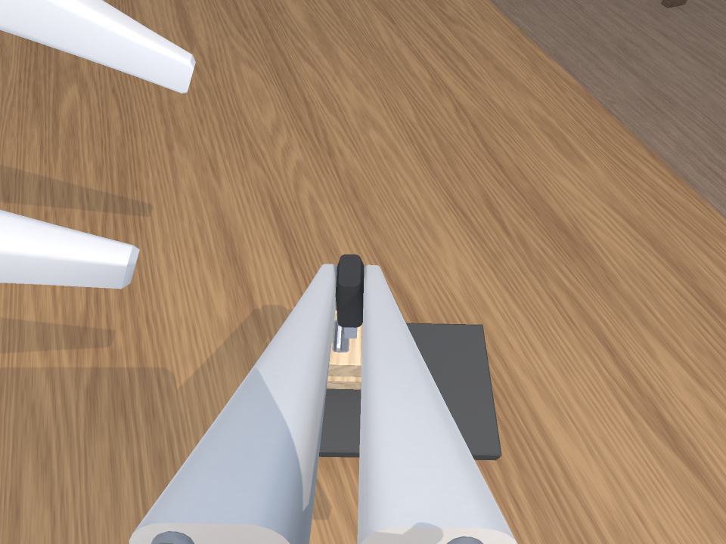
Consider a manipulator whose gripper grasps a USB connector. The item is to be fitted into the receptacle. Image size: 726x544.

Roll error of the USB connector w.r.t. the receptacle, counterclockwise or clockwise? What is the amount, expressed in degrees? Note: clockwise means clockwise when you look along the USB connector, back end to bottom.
0°

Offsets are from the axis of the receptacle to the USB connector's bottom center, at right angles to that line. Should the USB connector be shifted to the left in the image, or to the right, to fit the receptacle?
It should be shifted to the left.

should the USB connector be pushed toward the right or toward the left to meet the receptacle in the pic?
toward the left

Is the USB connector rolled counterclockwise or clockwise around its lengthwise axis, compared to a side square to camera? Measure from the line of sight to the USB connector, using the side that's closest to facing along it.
clockwise

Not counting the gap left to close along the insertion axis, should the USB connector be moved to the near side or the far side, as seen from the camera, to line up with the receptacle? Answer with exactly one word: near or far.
far

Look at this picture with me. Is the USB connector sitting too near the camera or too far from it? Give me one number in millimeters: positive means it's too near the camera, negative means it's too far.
+2 mm

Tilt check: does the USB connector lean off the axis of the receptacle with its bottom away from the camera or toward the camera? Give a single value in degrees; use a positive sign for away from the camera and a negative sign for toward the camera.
-1
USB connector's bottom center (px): [351, 324]
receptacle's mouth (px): [341, 335]
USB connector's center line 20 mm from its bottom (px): [350, 296]
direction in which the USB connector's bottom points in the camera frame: [-0.02, 0.57, 0.82]
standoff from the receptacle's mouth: 13 mm
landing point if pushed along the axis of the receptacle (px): [351, 339]
